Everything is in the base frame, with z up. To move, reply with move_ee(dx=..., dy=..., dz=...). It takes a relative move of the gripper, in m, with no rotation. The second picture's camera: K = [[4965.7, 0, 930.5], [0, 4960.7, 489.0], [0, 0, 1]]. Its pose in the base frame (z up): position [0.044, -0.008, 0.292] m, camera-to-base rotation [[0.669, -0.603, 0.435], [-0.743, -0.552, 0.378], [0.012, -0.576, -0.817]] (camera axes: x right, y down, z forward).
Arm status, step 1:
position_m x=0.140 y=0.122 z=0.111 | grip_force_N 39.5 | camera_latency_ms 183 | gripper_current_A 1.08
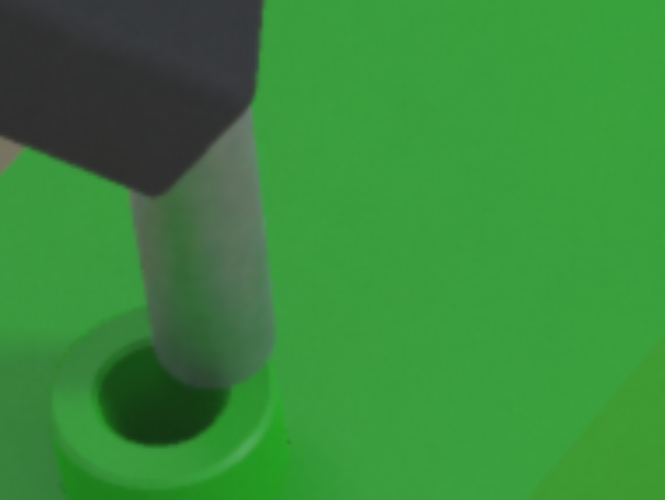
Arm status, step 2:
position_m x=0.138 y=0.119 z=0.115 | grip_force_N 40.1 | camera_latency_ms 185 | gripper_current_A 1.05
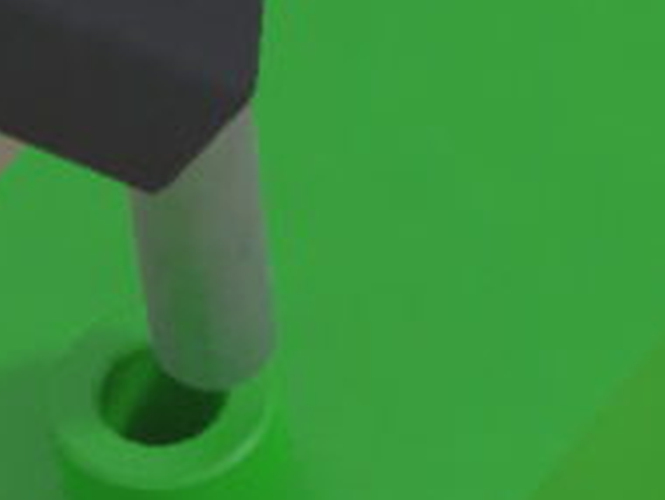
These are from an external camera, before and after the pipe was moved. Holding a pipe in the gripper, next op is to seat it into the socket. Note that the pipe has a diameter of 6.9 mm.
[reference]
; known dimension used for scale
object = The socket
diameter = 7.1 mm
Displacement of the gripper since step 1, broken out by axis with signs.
x=-0.002 y=-0.003 z=0.004

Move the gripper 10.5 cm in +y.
move_ee(dx=0.000, dy=0.105, dz=0.000)
